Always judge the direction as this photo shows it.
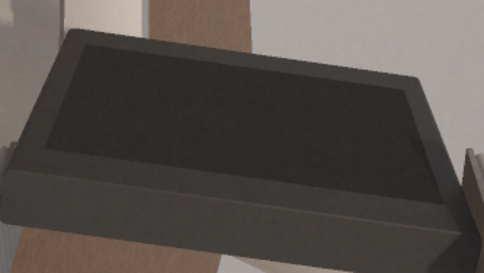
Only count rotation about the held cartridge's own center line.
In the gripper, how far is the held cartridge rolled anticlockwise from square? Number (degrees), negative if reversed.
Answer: -8
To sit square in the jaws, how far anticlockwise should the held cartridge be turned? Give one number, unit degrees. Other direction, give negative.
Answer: 8
